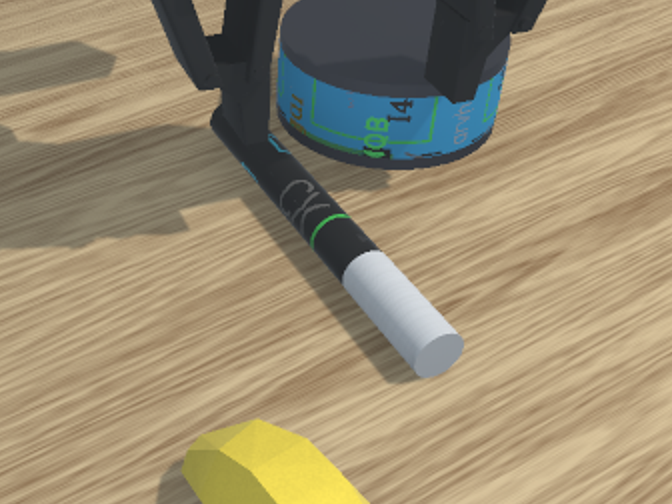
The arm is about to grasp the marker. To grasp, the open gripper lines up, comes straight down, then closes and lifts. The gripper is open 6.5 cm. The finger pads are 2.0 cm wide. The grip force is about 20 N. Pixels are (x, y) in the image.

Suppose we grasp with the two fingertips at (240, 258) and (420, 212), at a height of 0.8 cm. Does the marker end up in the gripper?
Yes
